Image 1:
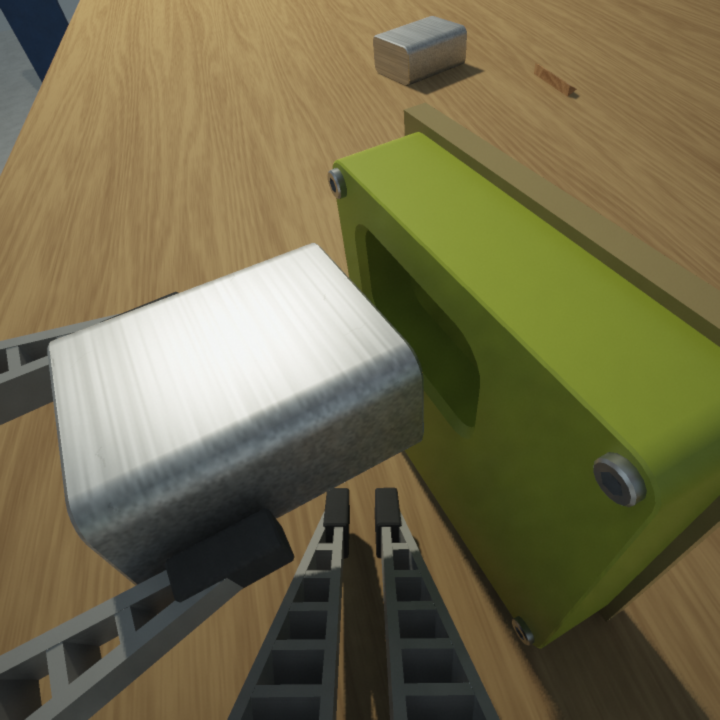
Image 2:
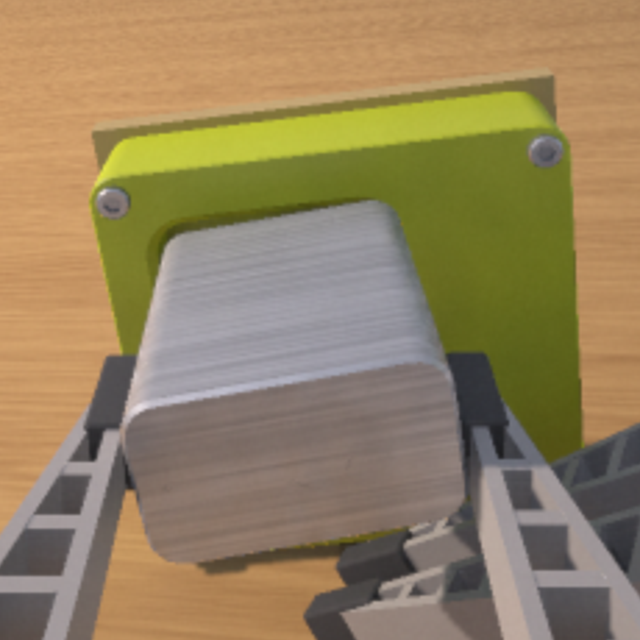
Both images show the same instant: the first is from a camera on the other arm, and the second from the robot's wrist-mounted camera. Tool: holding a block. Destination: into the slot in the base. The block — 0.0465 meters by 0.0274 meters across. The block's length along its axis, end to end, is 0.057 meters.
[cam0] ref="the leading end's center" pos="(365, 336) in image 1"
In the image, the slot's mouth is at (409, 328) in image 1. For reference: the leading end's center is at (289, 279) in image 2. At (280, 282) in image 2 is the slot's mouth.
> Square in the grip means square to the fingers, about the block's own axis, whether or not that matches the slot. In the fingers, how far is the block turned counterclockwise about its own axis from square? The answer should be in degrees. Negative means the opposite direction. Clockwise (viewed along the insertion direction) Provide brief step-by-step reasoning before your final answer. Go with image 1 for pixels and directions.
Across its leading end, its midline runs from (321, 283) to (423, 406)
Square in the fingers, that would run from (319, 271) to (422, 417)
So it's rolled about 10° counterclockwise
Answer: 10
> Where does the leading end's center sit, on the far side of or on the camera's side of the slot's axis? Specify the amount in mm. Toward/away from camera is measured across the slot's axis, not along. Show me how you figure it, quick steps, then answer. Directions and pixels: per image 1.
Image 1: leading end at (365, 336), slot at (409, 328)
Image 2: leading end at (289, 279), slot at (280, 282)
Let g be the gap along the axis, d the offset away from image 1's camera, and s the offset downward in image 1
s ≈ -2.4 mm
In image 1 it looks 9.3 mm out along the axis: 0.95 g + 0.32 d = 9.3
In image 2 it looks -0.7 mm out along the axis: 0.49 g + 0.75 d + 0.44 s = -0.7
Solving: g = 12.3 mm, d = -7.6 mm
Answer: Camera's side, 7.6 mm
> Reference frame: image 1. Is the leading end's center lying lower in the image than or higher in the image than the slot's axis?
Higher
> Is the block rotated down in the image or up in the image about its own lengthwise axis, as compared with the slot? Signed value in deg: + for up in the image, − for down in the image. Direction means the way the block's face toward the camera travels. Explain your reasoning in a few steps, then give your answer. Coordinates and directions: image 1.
Across its leading end, its midline runs from (321, 283) to (423, 406)
Matched to the slot, that would run from (320, 280) to (423, 410)
So it's rolled about 3° up in the image
Answer: 3
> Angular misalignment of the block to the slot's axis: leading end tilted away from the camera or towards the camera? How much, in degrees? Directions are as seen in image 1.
Away, 3 degrees
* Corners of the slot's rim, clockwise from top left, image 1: (355, 221), (476, 354), (467, 442), (367, 312)
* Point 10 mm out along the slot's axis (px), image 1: (372, 345)
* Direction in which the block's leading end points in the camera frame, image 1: [0.87, -0.40, 0.28]
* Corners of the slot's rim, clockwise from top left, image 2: (150, 230), (390, 201), (404, 332), (175, 358)
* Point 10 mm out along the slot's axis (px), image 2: (278, 306)
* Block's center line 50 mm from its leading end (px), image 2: (296, 434)
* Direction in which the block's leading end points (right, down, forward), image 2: [-0.04, -0.27, 0.96]
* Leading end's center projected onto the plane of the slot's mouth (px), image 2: (289, 249)
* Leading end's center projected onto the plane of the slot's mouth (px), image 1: (415, 314)
